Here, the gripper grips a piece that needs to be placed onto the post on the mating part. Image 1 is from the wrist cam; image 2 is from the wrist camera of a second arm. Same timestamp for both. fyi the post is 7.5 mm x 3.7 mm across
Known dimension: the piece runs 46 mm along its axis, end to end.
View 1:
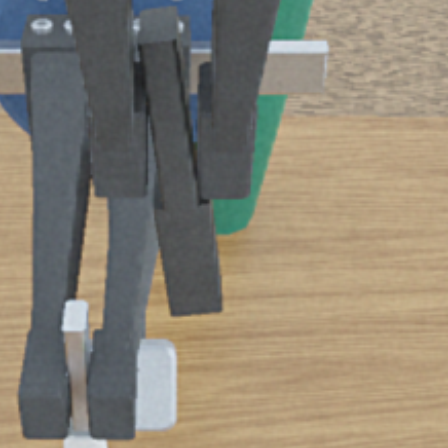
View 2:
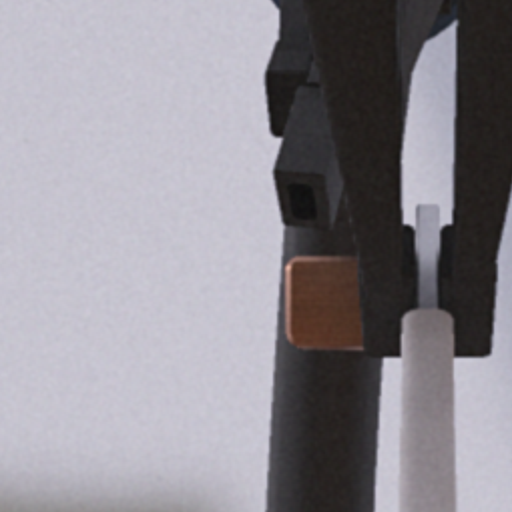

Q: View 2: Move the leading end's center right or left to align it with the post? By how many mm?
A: 20.1 mm right

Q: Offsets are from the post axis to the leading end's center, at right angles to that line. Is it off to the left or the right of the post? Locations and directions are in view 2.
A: left

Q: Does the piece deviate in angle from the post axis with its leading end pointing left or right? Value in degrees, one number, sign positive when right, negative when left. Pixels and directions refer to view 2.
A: -7

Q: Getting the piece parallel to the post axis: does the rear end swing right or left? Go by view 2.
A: Left

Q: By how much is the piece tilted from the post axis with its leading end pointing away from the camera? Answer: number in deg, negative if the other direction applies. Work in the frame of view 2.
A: 7

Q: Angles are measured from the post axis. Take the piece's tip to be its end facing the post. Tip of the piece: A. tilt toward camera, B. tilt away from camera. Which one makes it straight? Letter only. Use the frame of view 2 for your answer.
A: A

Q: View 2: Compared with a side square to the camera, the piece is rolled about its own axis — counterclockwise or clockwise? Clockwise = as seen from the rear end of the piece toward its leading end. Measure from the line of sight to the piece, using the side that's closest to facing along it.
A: Clockwise
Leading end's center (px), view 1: [196, 294]
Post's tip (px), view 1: [75, 315]
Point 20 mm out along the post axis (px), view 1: [67, 217]
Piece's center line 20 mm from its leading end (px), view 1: [181, 187]
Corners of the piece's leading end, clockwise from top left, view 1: [171, 277], [221, 271], [223, 313], [170, 319]
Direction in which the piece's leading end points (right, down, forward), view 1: [0.14, 0.83, 0.55]
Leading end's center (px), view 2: [302, 202]
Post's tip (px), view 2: [427, 222]
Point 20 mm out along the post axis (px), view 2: [427, 145]
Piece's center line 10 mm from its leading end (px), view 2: [314, 158]
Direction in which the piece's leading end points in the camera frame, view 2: [-0.14, 0.86, -0.50]
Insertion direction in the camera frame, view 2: [0.00, 0.80, -0.60]
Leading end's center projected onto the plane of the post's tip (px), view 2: [300, 218]
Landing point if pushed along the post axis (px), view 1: [196, 313]

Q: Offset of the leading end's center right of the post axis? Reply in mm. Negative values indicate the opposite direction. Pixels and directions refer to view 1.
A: 20.1

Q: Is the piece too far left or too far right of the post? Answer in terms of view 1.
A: right
